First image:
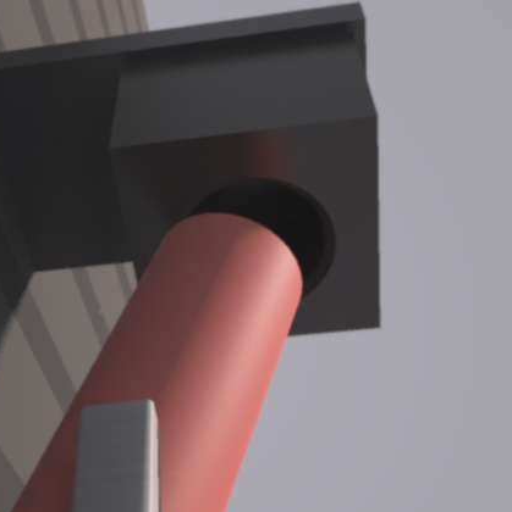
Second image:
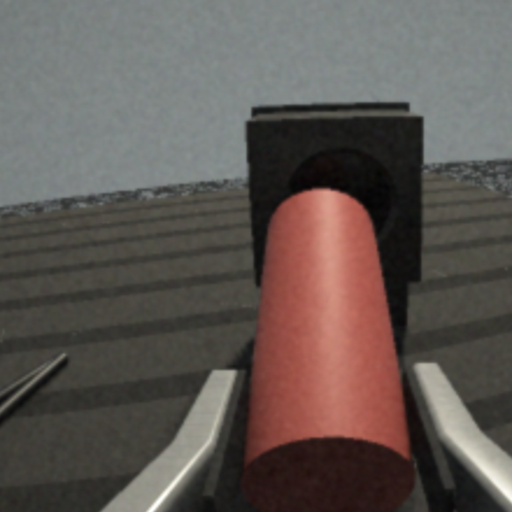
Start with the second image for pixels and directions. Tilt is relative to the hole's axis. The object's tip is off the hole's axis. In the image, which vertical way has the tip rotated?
Up
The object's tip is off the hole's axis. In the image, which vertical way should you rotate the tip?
Down
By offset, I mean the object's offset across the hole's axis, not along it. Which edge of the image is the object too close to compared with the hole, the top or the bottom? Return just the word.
bottom
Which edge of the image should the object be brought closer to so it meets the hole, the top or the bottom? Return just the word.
top
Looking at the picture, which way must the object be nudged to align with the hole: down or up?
Up
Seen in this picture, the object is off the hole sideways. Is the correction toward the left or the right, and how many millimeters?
Toward the right, 6 mm
